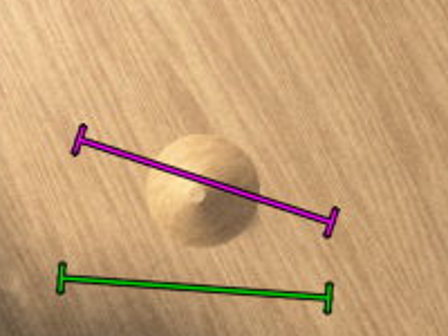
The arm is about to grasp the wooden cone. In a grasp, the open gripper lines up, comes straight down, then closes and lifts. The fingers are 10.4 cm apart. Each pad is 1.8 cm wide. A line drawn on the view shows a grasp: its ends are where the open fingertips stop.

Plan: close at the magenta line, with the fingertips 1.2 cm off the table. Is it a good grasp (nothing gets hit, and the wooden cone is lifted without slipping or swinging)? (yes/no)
no
